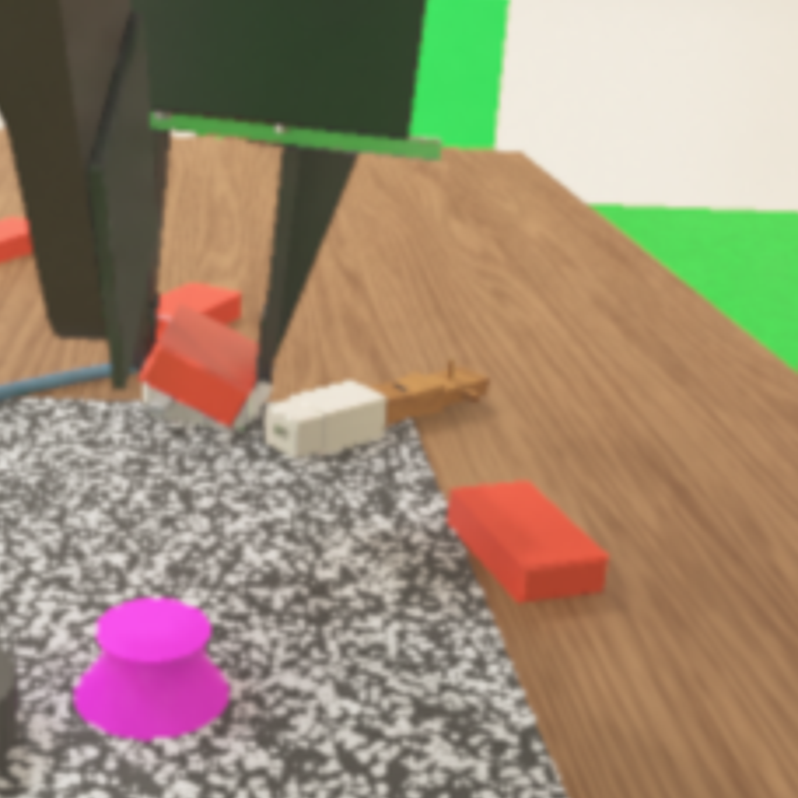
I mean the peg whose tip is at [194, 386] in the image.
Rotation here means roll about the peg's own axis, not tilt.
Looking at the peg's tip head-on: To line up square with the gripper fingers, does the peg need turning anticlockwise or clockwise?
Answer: Anticlockwise
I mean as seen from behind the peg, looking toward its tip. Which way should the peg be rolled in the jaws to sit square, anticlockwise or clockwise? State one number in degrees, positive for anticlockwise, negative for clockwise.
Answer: -22
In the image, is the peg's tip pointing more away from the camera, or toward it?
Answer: Toward
